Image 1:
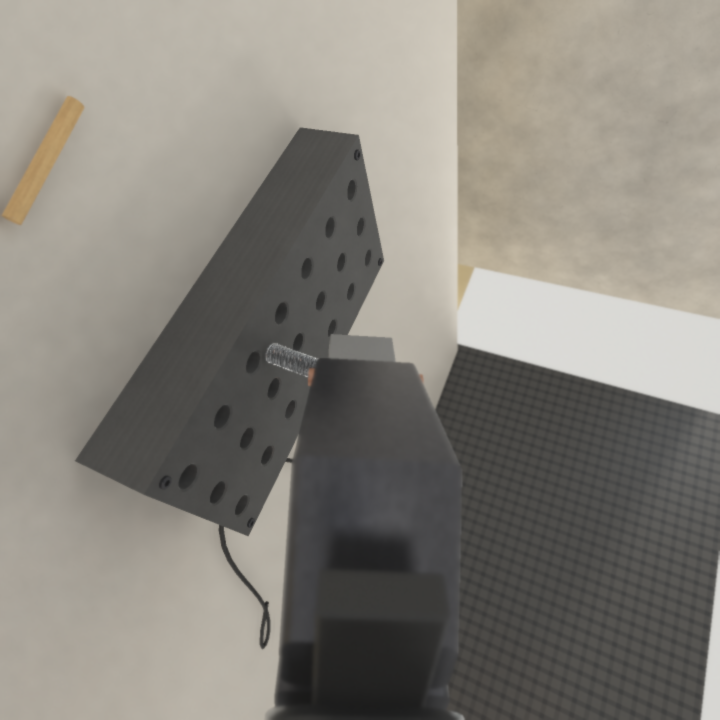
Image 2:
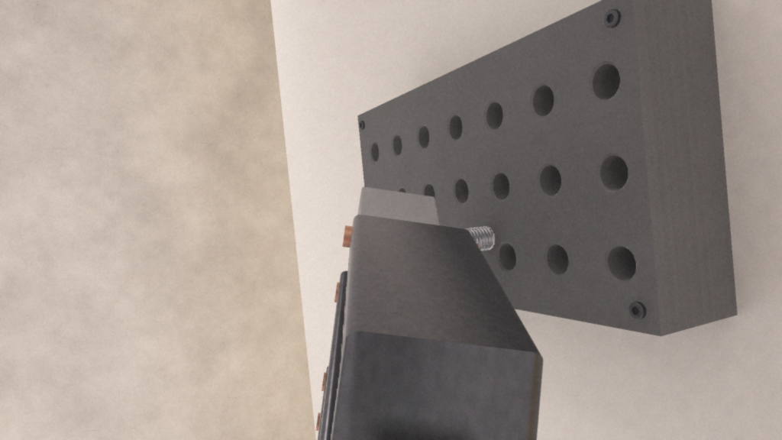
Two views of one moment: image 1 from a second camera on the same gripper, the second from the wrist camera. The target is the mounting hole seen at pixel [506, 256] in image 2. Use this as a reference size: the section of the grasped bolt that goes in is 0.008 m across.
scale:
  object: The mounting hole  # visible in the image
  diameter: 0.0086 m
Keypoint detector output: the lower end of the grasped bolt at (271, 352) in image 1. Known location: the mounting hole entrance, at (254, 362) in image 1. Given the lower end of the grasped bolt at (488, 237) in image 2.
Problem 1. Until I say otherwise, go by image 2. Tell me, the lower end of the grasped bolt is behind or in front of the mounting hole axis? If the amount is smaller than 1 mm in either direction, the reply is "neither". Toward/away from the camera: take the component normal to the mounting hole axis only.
Behind
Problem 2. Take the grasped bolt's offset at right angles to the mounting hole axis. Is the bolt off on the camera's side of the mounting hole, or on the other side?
the other side
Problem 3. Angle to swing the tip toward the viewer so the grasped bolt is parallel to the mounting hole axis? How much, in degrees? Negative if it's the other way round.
2
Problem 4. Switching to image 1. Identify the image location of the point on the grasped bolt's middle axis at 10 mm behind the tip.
(293, 360)
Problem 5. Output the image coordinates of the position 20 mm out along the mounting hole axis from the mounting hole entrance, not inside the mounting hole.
(301, 378)
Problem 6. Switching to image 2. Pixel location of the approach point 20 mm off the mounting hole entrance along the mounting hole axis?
(453, 265)
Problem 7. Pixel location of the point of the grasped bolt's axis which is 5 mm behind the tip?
(475, 239)
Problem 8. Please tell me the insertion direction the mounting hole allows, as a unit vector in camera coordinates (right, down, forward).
[0.89, -0.10, 0.44]
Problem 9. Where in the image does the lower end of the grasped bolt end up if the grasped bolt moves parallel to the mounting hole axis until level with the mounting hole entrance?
(488, 237)
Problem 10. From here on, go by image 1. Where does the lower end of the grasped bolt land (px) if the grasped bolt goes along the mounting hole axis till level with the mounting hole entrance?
(270, 352)
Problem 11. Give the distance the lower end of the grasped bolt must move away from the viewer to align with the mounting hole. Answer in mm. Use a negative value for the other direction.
-8.5
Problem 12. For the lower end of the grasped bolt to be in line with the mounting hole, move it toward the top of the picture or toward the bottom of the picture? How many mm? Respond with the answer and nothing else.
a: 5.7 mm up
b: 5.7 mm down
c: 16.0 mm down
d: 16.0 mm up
b
